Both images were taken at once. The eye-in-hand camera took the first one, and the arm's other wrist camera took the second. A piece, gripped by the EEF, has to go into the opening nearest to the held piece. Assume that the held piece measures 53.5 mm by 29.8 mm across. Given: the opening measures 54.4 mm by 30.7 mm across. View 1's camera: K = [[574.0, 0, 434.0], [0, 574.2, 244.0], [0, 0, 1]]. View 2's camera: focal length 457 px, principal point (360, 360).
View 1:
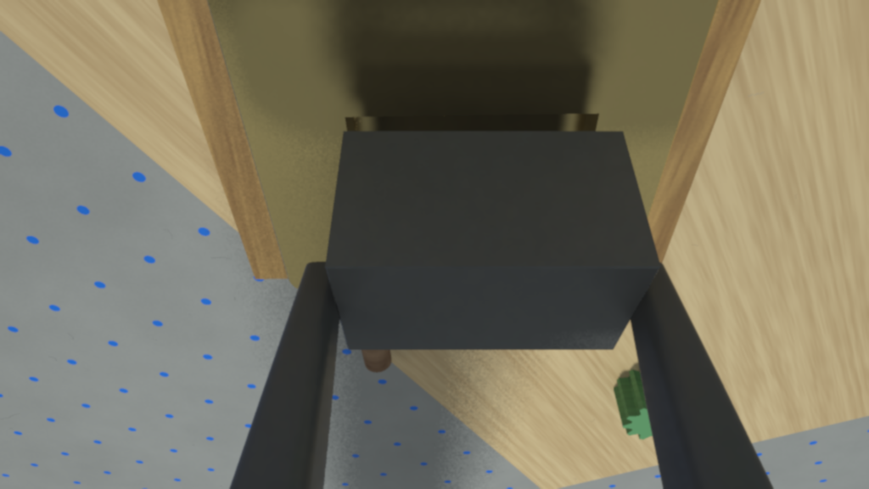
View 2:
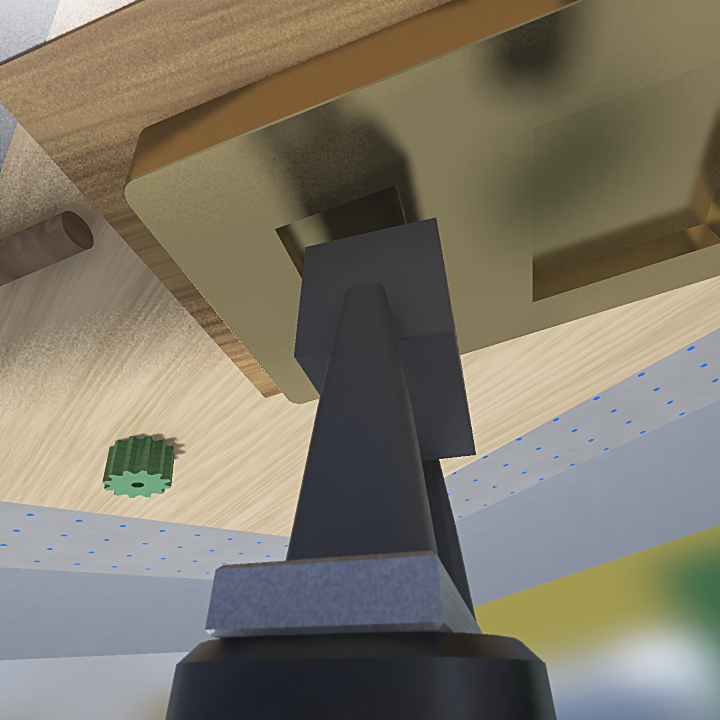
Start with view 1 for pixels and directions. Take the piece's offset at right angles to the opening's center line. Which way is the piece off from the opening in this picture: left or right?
right

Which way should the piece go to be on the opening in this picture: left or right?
left

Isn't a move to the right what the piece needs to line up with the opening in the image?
No

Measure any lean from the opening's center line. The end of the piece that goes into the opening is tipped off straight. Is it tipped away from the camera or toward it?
toward

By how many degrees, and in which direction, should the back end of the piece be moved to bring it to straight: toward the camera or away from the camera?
9°, toward the camera

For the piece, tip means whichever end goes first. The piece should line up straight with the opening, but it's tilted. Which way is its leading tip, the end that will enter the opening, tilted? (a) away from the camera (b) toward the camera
b

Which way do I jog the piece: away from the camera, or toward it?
away

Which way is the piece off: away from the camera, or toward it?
toward
